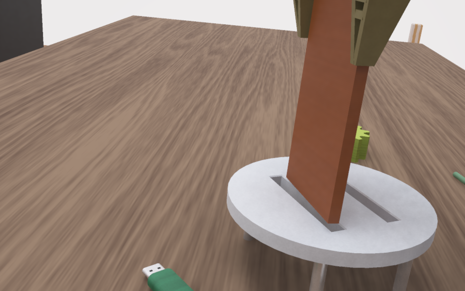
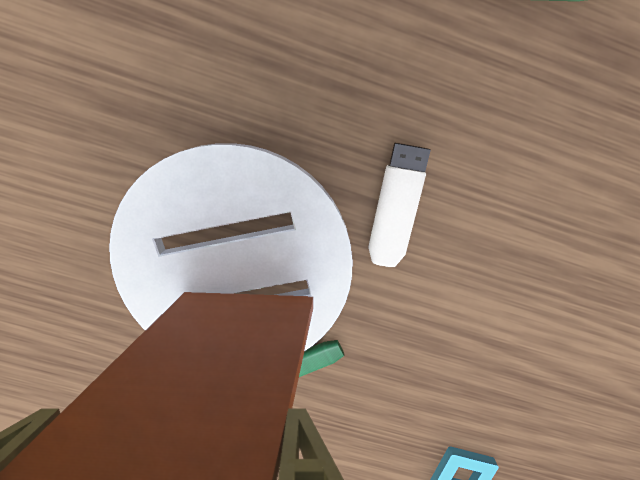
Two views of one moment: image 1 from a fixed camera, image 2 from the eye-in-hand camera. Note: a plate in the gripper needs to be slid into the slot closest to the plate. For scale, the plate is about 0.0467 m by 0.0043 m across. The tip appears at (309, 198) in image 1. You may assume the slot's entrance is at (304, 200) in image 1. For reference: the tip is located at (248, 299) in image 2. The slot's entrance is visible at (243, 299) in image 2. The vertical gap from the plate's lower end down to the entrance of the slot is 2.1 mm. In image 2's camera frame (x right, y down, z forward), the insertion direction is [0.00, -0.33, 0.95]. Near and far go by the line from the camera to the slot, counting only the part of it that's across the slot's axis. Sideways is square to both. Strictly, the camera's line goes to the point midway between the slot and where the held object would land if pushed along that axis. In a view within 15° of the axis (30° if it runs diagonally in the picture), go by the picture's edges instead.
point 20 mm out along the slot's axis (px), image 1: (310, 154)
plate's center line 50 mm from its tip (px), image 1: (331, 73)
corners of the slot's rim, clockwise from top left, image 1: (270, 176), (281, 175), (345, 228), (331, 231)
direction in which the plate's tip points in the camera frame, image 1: [-0.12, 0.96, 0.27]
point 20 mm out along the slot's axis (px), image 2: (231, 329)
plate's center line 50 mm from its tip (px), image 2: (194, 389)
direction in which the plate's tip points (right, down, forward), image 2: [0.08, -0.27, 0.96]
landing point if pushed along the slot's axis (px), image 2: (249, 296)
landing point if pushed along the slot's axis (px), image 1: (308, 202)
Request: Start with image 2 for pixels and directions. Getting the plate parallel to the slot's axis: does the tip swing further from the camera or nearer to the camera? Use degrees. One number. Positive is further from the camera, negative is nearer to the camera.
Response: -1
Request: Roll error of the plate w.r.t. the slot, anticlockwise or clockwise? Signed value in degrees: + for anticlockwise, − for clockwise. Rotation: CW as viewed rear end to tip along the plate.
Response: -12
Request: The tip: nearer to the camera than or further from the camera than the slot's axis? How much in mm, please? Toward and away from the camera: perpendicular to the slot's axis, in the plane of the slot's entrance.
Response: nearer, 2.0 mm
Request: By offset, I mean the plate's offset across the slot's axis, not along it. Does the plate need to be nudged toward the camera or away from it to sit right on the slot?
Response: Away from it
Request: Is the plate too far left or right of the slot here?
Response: right
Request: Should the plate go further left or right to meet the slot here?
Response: left
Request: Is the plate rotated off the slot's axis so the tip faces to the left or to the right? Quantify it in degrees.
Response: right, 5 degrees
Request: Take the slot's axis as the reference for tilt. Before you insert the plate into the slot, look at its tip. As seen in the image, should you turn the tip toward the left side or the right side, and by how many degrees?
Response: The left side, 5 degrees
